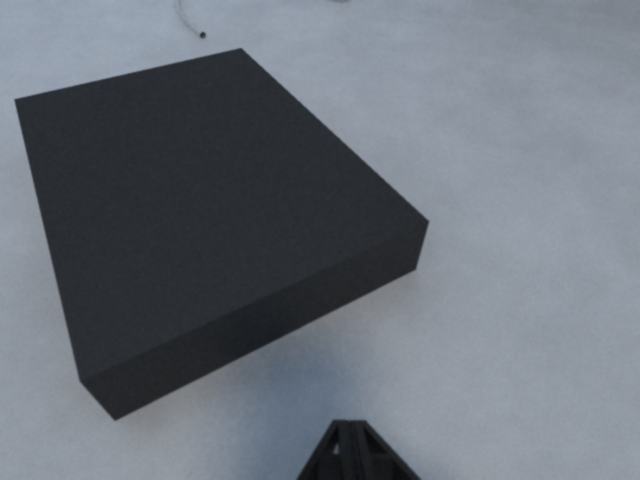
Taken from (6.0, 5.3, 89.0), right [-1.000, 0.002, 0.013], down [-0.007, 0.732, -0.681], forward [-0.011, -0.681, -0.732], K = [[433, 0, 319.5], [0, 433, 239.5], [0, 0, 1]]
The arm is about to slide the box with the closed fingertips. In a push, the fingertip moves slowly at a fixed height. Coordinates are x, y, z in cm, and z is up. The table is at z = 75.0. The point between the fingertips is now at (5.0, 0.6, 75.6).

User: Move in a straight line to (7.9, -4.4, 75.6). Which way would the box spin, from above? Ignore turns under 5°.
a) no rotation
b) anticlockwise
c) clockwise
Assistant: a

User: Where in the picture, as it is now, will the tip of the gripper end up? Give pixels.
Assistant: (263, 292)
